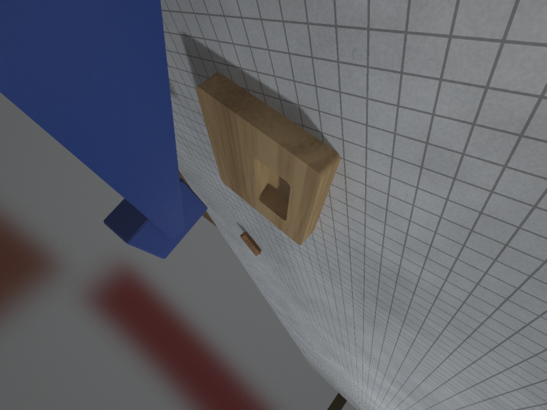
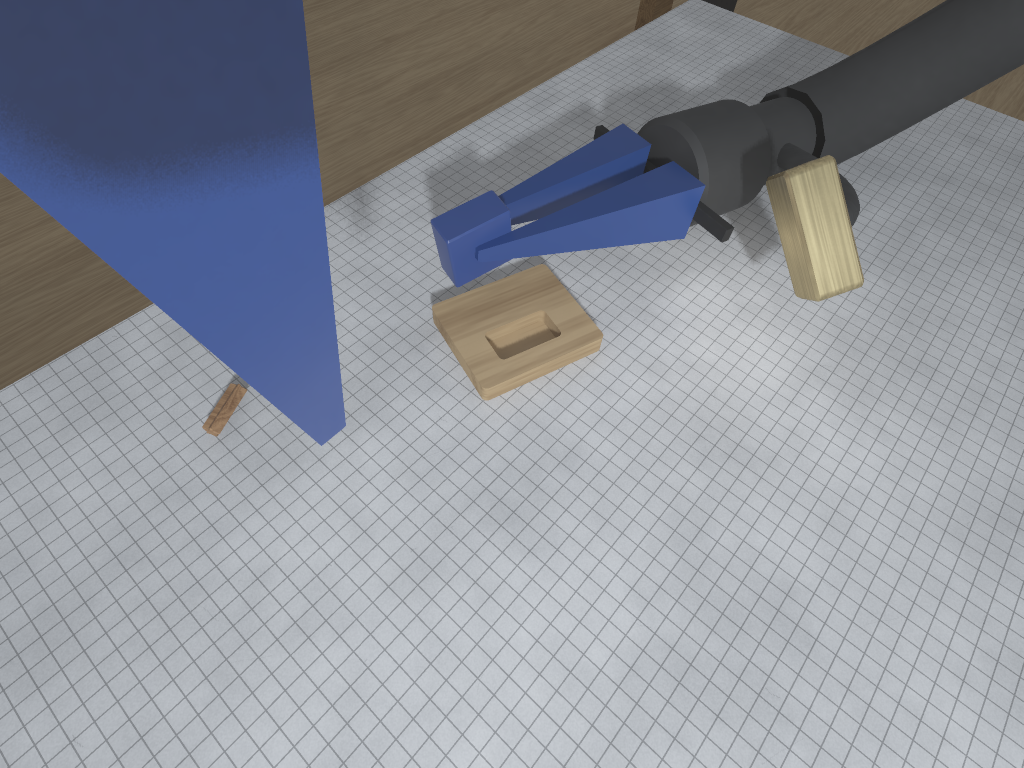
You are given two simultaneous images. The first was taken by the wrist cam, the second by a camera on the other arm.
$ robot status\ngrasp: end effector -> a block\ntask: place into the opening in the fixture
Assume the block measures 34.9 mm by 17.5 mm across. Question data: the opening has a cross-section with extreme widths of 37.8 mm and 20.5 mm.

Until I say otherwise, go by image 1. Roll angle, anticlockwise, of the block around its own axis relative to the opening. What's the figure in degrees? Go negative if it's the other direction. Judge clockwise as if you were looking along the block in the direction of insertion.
2
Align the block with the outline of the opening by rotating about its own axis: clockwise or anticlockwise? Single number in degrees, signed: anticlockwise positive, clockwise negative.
-2
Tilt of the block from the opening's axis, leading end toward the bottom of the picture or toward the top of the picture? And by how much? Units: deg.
up, 7°
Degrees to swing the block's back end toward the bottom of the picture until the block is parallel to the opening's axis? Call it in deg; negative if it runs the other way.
-7
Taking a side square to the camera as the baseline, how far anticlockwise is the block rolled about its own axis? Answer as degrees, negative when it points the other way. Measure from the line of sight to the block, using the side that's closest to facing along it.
34
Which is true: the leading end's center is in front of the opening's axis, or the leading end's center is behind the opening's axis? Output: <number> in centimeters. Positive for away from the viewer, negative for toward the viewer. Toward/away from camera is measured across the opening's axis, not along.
2.35
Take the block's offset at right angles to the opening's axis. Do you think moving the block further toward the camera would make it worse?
No
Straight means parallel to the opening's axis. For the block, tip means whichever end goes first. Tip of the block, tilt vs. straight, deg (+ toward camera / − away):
5°
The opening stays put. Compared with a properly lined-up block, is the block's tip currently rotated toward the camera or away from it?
The tip is rotated 5° toward the camera.
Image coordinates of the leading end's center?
(185, 187)
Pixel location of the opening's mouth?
(271, 192)
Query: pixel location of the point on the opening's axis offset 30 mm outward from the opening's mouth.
(225, 237)
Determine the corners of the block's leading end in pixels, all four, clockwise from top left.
(159, 163), (183, 180), (207, 207), (187, 192)
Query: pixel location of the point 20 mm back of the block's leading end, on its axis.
(158, 217)
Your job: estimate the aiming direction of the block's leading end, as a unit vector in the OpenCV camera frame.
[0.60, -0.77, 0.23]
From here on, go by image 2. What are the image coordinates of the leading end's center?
(477, 262)
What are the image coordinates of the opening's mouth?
(523, 334)
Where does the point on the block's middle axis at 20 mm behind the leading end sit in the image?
(473, 236)
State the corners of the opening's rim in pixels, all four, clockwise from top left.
(482, 333), (543, 309), (563, 334), (501, 360)
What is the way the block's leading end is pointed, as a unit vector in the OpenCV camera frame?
[0.04, 0.45, 0.89]
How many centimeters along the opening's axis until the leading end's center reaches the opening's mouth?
2.33 cm
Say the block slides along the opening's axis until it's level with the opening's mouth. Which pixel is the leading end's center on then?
(478, 293)
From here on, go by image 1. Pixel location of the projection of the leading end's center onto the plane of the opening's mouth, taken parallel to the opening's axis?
(219, 158)
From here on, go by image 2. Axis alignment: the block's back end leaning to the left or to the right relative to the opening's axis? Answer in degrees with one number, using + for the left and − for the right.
5
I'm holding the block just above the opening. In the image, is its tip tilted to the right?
Yes
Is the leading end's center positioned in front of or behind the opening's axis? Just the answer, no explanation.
behind
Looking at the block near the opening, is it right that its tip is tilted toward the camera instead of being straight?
No
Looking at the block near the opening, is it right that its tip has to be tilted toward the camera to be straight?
Yes
